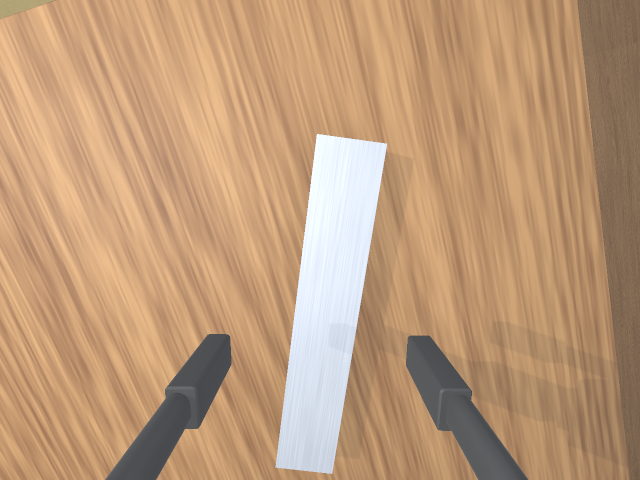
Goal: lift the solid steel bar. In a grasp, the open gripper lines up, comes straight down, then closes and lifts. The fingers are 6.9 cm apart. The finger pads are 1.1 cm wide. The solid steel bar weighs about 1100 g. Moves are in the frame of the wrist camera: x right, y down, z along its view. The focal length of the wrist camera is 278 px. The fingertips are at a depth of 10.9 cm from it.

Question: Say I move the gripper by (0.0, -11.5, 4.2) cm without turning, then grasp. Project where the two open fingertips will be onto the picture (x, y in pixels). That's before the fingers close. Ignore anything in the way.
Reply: (256, 108) and (383, 109)

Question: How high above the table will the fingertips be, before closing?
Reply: 0.3 cm

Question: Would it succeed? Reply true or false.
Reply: false

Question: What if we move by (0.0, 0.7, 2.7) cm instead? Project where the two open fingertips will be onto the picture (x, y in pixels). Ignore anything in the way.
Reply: (248, 343) and (389, 344)

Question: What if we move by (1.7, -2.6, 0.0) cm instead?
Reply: (275, 284) and (450, 285)

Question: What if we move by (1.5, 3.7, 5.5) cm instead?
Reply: (286, 376) and (403, 377)

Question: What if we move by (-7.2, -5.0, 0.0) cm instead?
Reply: (48, 222) and (223, 223)
